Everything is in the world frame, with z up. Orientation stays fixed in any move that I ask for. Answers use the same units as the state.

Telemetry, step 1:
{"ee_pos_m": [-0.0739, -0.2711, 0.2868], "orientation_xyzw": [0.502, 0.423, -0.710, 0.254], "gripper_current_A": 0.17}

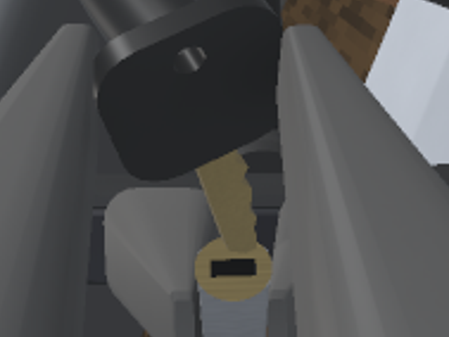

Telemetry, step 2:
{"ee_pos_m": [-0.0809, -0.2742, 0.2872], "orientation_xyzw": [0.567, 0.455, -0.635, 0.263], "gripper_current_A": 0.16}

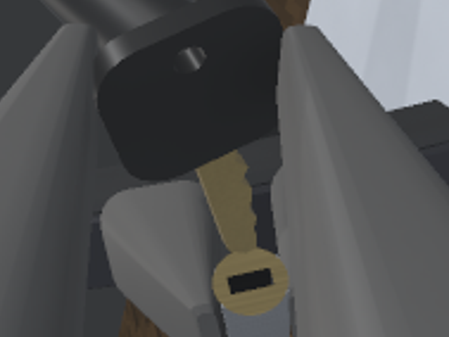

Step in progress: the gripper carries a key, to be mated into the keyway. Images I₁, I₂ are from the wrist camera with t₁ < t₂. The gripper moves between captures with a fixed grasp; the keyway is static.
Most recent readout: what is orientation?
[0.567, 0.455, -0.635, 0.263]
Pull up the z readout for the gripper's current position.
0.2872 m
